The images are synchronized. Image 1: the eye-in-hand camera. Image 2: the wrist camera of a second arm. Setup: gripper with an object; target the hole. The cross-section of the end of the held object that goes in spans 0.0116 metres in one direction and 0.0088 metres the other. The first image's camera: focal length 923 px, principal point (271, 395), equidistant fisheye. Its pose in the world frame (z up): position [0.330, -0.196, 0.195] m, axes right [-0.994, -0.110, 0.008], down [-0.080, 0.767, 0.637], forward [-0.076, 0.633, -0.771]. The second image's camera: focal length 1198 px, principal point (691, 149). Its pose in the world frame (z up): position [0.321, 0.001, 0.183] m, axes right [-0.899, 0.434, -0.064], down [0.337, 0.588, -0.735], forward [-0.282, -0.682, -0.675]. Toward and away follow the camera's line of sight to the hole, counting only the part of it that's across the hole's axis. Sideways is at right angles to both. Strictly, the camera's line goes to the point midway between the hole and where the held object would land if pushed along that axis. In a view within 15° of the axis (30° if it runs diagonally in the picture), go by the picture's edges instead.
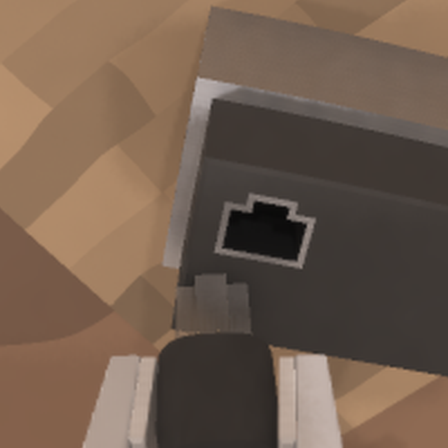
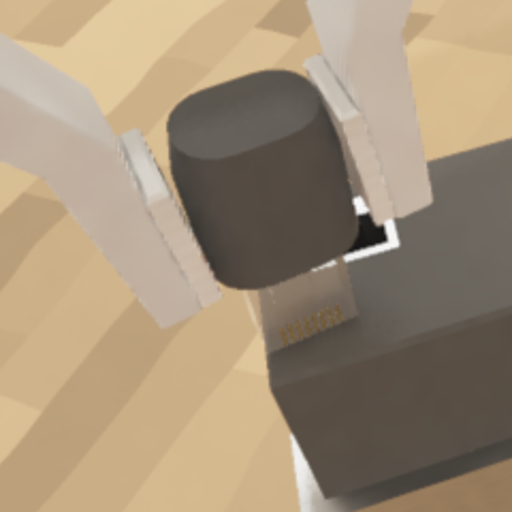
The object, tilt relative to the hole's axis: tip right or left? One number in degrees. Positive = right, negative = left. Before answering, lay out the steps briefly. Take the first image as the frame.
Tip at (212, 299)
30 mm back along its center line: (218, 436)
If it were straight, that would be at (202, 420)
The difference has a component of 16.1 px right
At about 7.16 px/mm, that's 16.1 / 7.16 = 2.2 mm
Its rear end leans asin(2.2 / 30) = 4° that way, so its tip points left
So: -4
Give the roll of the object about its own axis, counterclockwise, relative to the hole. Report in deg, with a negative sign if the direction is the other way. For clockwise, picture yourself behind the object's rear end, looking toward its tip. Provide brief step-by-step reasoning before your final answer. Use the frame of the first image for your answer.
Across its tip, its midline runs from (176, 301) to (247, 297)
Matched to the hole, that would run from (177, 295) to (246, 303)
So it's rolled about 13° counterclockwise
So: 13
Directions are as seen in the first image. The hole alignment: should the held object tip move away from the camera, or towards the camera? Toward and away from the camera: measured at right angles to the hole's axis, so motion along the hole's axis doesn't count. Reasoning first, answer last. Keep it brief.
The first image: tip at (212, 299), hole at (264, 235)
The second image: tip at (305, 316), hole at (340, 237)
Let g be the gap along the axis, d the offset away from the first image's camera, and s the offset to the right in the first image
s ≈ -8.0 mm
In the first image it looks 10.5 mm out along the axis: 0.49 g + 0.87 d + 0.05 s = 10.5
In the second image it looks -7.8 mm out along the axis: 0.73 g - 0.68 d + 0.03 s = -7.8
Solving: g = 0.9 mm, d = 12.0 mm
So: Towards
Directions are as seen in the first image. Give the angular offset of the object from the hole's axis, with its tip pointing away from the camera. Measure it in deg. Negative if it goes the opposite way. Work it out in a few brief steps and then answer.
Tip at (212, 299)
30 mm back along its center line: (218, 436)
If it were straight, that would be at (202, 420)
The difference has a component of 16.2 px away from the camera
At about 5.35 px/mm, that's 16.2 / 5.35 = 3.0 mm
Its rear end leans asin(3.0 / 30) = 6° that way, so its tip points towards the camera
So: -6
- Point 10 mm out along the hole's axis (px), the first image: (264, 268)
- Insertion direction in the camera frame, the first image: [-0.01, -0.64, 0.77]
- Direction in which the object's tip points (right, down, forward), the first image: [-0.08, -0.71, 0.70]
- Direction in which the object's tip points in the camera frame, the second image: [-0.05, 0.70, 0.71]
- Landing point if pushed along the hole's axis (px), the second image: (307, 321)
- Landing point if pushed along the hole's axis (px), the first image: (212, 297)
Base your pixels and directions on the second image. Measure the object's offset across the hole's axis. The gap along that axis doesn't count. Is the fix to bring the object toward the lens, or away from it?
Away from the lens, 12.1 mm.
